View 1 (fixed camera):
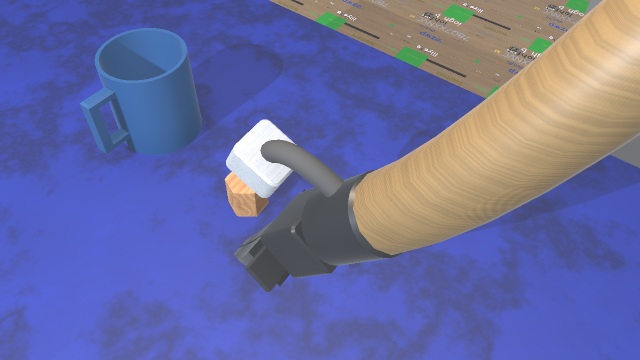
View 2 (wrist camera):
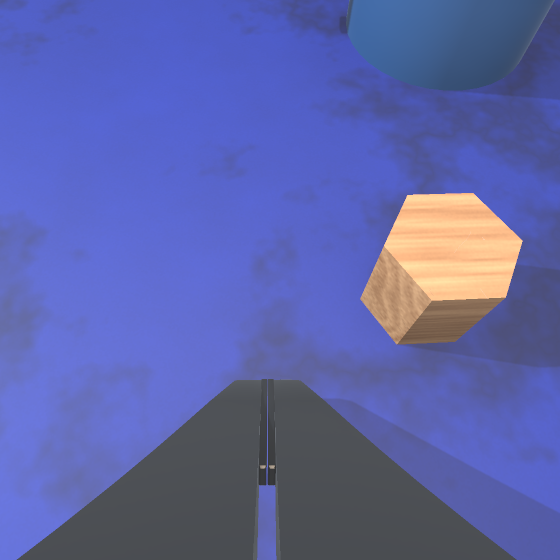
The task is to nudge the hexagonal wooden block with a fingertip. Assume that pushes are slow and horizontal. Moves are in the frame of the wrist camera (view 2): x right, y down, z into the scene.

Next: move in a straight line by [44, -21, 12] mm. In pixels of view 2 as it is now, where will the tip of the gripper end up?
[418, 305]

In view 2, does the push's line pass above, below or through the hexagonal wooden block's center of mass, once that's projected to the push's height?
Below it

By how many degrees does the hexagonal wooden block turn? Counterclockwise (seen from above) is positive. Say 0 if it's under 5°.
29
